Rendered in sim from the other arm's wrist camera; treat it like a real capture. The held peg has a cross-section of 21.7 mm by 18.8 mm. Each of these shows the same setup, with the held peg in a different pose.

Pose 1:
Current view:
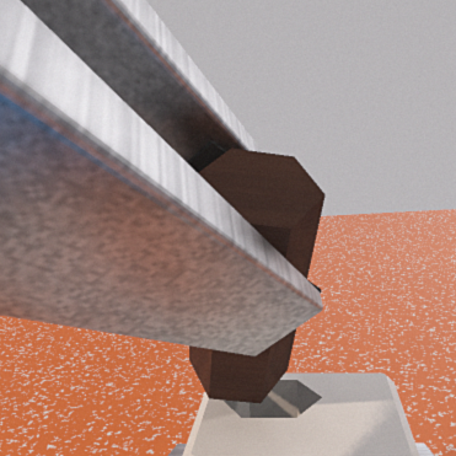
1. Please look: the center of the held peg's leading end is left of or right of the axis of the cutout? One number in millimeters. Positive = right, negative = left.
-6.9
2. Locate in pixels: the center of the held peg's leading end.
(238, 365)
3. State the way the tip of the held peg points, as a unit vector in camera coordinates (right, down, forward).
[-0.15, 0.66, 0.74]
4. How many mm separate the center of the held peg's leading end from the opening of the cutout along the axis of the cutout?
7.0 mm

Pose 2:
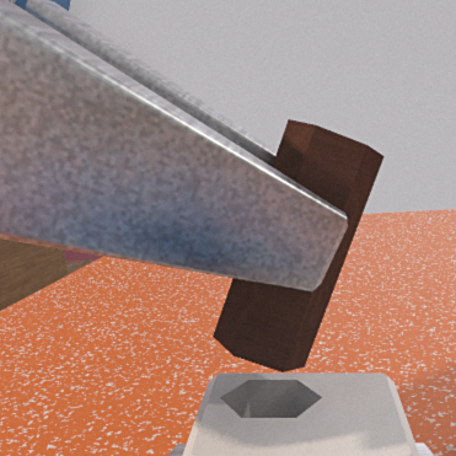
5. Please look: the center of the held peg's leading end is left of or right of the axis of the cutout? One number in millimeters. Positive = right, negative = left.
-2.5
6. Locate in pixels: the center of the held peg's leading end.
(259, 351)
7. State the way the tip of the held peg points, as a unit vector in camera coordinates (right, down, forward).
[-0.34, 0.92, 0.16]
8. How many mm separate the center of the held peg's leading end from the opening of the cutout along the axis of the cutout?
9.0 mm

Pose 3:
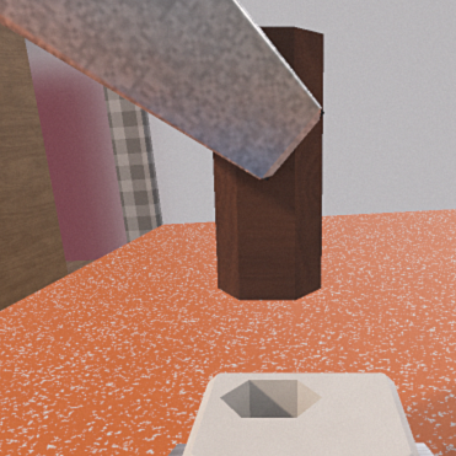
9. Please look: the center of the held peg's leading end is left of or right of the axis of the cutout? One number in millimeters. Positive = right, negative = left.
0.0
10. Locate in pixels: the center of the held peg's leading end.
(269, 288)
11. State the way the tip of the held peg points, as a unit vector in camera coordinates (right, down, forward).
[0.00, 0.96, 0.28]
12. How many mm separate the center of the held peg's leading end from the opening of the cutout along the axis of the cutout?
25.0 mm

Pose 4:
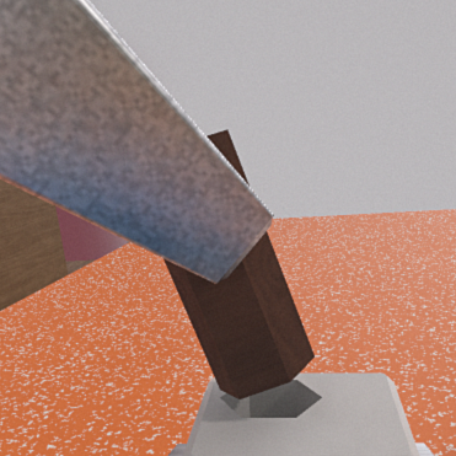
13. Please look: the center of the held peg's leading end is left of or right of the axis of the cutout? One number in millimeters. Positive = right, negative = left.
-0.7
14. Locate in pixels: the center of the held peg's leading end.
(267, 373)
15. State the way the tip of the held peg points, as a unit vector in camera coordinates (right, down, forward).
[0.34, 0.91, 0.25]
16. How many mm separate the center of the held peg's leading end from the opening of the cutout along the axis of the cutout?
6.9 mm

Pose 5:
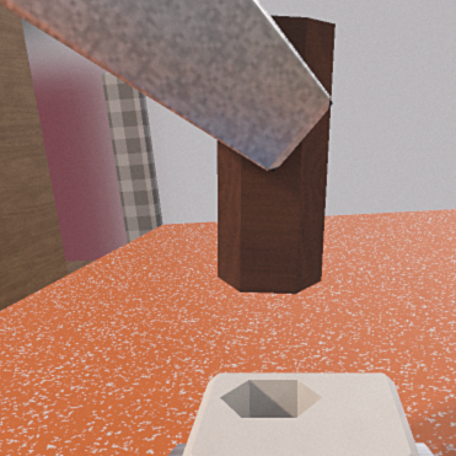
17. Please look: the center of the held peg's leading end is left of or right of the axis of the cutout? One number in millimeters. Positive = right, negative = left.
0.0
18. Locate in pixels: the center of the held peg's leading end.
(269, 279)
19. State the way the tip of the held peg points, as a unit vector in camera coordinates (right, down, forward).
[-0.05, 0.94, 0.33]
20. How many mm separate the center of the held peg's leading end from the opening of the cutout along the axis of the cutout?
26.9 mm

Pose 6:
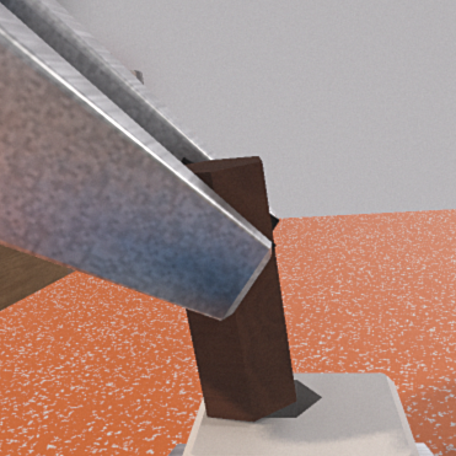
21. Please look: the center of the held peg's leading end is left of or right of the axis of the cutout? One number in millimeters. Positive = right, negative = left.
-4.4
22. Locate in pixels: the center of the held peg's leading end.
(251, 397)
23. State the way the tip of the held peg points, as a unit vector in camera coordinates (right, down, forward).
[0.12, 0.94, 0.33]
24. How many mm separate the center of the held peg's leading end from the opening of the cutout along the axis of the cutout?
1.6 mm
